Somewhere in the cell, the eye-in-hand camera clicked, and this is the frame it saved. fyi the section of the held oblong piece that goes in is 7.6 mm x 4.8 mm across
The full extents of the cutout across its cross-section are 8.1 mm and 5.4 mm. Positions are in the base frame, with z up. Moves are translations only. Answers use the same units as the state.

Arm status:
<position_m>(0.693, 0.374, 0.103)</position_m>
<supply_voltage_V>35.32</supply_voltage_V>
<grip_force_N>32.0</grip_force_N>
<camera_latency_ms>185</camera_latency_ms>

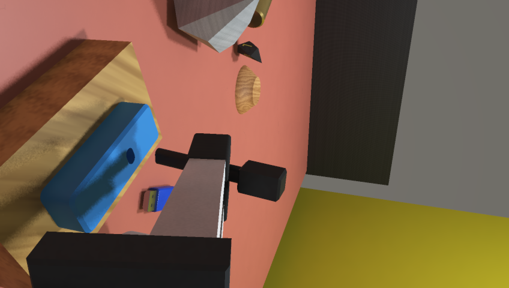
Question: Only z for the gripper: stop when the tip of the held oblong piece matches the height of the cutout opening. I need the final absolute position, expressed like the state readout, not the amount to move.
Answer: (0.693, 0.374, 0.091)
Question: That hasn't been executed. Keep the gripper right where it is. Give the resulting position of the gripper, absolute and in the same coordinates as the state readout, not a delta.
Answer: (0.693, 0.374, 0.103)
